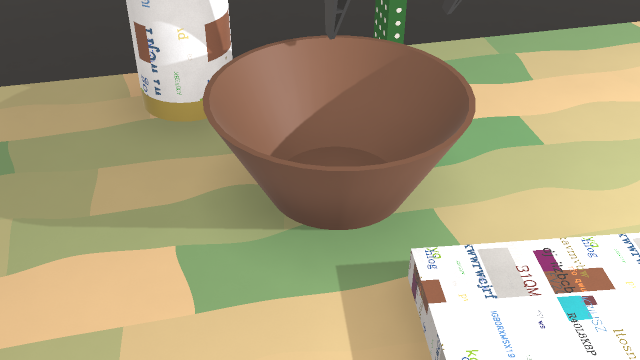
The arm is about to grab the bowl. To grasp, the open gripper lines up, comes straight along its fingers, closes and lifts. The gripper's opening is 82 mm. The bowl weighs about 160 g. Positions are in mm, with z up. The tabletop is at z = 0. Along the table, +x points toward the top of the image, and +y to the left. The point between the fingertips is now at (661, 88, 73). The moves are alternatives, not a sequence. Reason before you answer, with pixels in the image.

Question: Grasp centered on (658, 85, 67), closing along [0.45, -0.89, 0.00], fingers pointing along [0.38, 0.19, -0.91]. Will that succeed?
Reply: Open fingertips: (337, 46) and (448, 21)
Their height above the table: 67 mm
Way in: clear.
Between the pads: nothing. They close 2 mm short of it.
Answer: No.

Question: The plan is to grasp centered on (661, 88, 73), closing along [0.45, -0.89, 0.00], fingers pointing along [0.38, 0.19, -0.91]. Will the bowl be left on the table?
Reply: Open fingertips: (332, 34) and (444, 10)
Their height above the table: 73 mm
Way in: clear.
Between the pads: nothing. They close 9 mm short of it.
Answer: Yes.

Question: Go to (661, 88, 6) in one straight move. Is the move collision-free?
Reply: Path of the gripper's tip: (390, 22) to (384, 115)
Height above the table: 73 mm to 6 mm
After 32 mm, a finger hits the bowl at (329, 78).
Answer: No

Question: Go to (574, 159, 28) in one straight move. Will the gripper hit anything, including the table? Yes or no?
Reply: Path of the gripper's tip: (390, 22) to (271, 159)
Height above the table: 73 mm to 28 mm
After 43 mm, a finger hits the bowl at (416, 49).
Answer: Yes
